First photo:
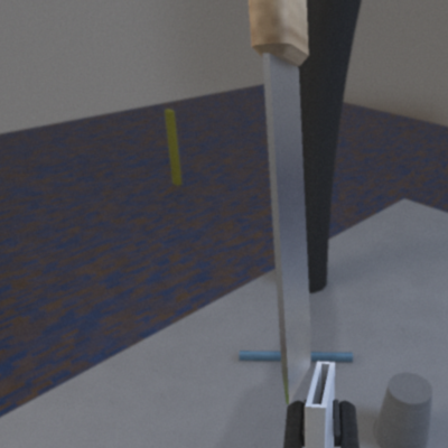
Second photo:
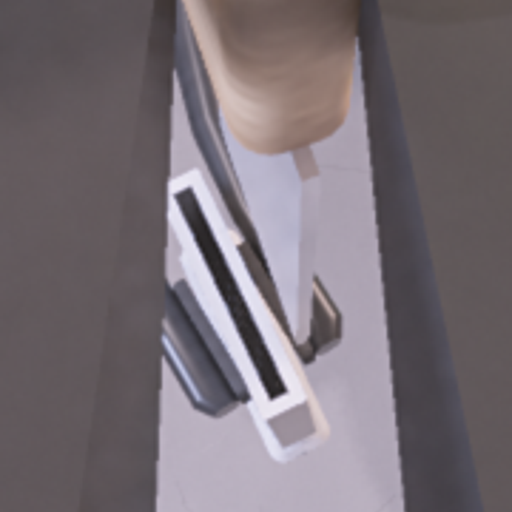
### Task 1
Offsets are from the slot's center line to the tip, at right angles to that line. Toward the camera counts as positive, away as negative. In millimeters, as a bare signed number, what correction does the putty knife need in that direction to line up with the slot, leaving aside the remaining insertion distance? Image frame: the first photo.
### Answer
-2
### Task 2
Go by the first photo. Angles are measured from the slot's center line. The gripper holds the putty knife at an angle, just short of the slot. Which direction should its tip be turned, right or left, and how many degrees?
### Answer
Left, 3 degrees
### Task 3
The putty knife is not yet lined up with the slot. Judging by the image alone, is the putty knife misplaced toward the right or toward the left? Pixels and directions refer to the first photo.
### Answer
Toward the left
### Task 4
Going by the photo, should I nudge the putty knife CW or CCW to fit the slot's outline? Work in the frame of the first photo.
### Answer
Nudge it 6° CCW.
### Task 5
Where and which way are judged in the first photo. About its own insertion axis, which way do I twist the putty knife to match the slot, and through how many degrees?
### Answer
Counterclockwise, through 6 degrees.
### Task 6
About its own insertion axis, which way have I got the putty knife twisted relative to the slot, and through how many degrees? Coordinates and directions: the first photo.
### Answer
Clockwise, through 6 degrees.
